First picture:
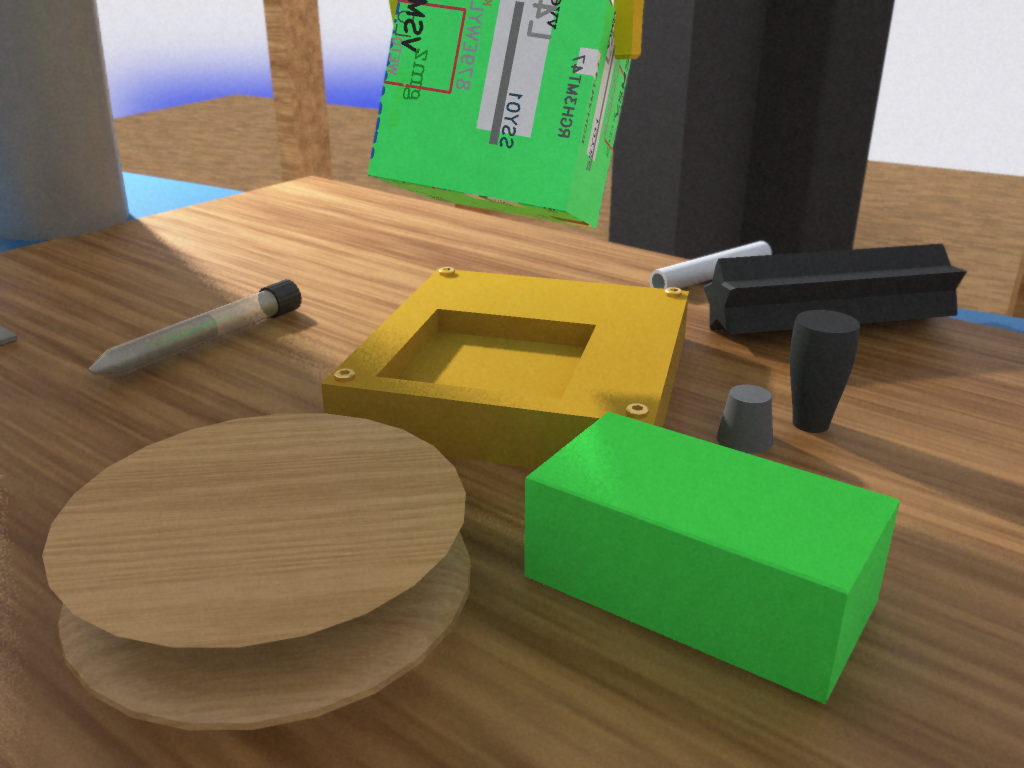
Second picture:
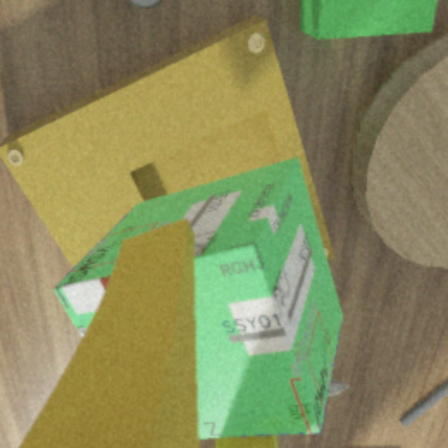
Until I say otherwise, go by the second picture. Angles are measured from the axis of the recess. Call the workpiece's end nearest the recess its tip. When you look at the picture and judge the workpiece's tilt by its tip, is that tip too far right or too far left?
The tip is too far right.

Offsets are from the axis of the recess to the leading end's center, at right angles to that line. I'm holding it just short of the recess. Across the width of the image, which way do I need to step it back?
To the left.
